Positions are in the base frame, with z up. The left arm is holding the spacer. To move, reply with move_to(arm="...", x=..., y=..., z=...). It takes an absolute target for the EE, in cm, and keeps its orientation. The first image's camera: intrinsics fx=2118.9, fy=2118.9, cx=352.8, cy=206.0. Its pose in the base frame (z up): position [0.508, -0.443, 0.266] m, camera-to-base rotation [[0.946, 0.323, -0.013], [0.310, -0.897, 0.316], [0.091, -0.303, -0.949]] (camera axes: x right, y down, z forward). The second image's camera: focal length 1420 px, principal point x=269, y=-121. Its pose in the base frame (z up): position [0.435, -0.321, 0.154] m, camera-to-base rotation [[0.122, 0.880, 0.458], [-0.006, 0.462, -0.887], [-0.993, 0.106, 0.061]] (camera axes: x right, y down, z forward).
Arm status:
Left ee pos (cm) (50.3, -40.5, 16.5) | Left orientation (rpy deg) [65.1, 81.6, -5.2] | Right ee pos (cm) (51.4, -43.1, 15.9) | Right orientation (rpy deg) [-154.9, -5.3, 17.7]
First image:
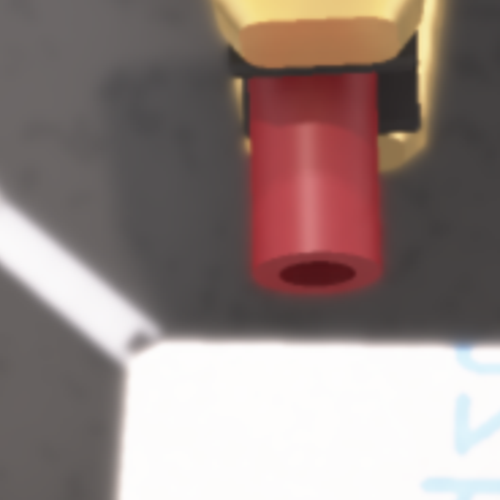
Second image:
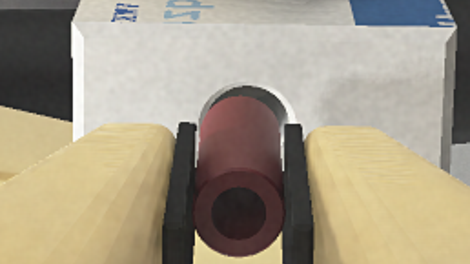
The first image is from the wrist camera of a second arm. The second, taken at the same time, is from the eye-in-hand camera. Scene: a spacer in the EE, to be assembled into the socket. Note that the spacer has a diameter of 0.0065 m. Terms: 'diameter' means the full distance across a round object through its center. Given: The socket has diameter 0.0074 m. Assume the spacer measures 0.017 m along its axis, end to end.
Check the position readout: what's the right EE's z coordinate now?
15.9
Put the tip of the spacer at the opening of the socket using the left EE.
move_to(arm="left", x=50.8, y=-41.2, z=16.5)
